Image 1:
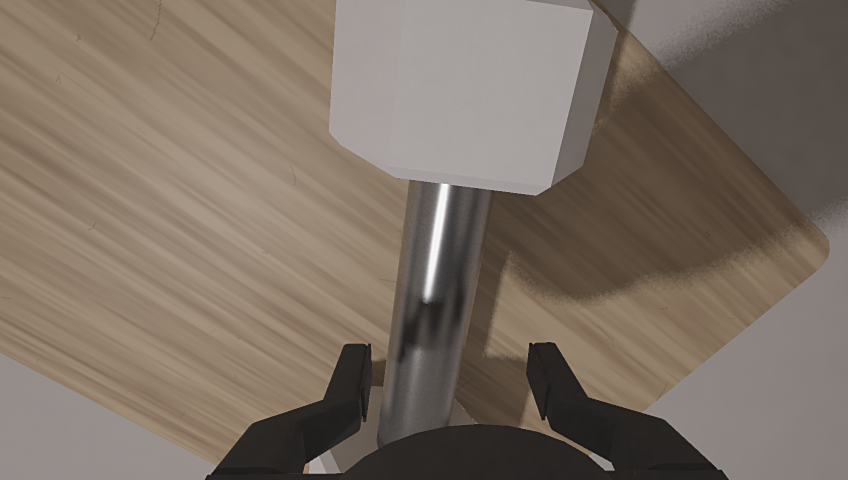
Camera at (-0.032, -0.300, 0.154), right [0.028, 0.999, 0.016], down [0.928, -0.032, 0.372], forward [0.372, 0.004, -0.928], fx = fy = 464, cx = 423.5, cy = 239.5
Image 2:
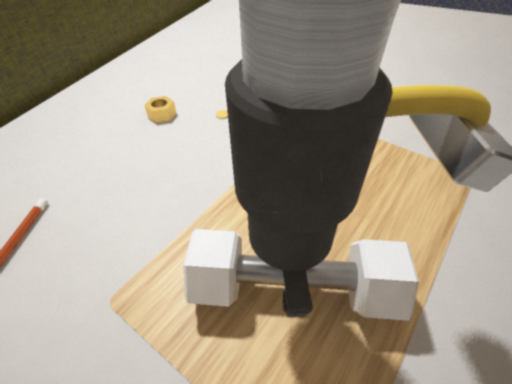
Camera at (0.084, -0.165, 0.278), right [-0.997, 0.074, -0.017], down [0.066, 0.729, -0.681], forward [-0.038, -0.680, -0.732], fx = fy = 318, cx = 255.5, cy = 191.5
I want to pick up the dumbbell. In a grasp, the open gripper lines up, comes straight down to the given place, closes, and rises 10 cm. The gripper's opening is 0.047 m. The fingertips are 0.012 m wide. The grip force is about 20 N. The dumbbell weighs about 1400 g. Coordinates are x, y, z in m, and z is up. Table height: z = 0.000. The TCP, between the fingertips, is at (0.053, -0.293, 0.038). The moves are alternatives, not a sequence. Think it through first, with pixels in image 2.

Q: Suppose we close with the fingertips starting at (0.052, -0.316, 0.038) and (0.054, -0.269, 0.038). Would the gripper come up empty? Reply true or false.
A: Open fingertips: (283, 249) and (289, 301)
Their height above the table: 0.038 m
Way in: clear.
The fingers overlap it by 0.004 m from their tips.
They meet a corner or a slope.
That's too steep for friction to hold.
Answer: true

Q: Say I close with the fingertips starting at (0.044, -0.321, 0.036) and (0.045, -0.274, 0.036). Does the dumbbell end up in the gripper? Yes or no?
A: Open fingertips: (291, 245) and (298, 295)
Their height above the table: 0.036 m
Way in: clear.
The fingers overlap it by 0.006 m from their tips.
They meet a corner or a slope.
That's too steep for friction to hold.
Answer: No
